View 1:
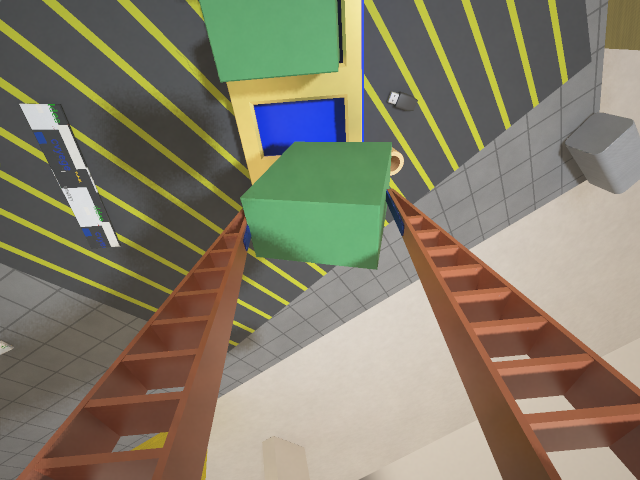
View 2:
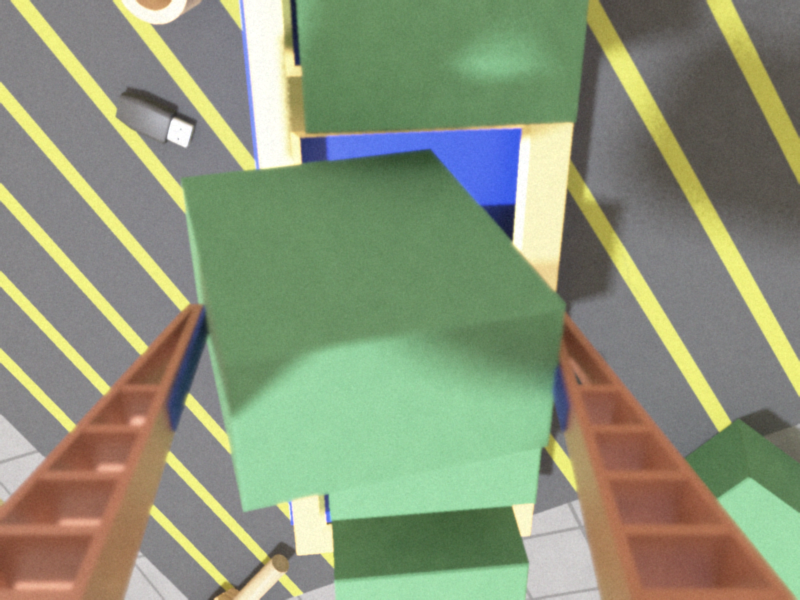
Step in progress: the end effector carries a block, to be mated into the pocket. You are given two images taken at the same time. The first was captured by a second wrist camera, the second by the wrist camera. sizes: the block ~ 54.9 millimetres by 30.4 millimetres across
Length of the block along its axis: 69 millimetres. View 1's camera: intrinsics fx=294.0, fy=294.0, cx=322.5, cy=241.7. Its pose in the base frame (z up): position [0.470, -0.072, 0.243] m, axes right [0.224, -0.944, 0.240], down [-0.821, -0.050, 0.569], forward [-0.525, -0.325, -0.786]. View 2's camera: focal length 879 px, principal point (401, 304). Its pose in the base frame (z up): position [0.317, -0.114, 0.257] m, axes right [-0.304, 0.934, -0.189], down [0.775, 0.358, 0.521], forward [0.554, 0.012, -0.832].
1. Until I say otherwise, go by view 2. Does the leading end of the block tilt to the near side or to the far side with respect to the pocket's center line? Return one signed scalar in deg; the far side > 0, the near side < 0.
-2

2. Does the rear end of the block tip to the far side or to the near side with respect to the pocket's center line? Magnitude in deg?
far side, 2°

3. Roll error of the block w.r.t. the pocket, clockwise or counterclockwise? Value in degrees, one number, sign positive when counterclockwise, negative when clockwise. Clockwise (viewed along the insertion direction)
0

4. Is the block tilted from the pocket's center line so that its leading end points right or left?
left

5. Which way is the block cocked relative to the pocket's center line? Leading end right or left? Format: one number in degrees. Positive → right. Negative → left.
-11

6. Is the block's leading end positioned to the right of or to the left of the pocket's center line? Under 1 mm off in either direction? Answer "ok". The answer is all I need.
left

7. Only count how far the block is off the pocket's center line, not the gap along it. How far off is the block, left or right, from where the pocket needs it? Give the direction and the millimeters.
25.4 mm left

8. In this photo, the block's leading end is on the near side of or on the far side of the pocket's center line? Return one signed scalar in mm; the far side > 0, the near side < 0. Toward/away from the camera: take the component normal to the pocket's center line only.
-15.5

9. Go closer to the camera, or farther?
Farther.
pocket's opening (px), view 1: (301, 129)
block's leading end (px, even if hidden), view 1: (342, 167)
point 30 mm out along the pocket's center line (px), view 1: (295, 144)
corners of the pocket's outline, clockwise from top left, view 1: (252, 105), (344, 97), (346, 151), (263, 157)
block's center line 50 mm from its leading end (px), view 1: (321, 211)
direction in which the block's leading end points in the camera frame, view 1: [0.24, -0.59, 0.77]
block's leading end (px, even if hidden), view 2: (313, 223)
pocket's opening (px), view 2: (412, 194)
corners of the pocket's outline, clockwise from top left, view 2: (299, 139), (523, 129), (514, 245), (307, 256)
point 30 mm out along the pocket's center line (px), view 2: (426, 246)
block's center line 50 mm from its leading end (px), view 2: (372, 346)
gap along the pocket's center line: 38.9 mm
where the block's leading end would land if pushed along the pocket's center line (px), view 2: (309, 157)
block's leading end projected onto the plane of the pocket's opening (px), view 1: (342, 144)
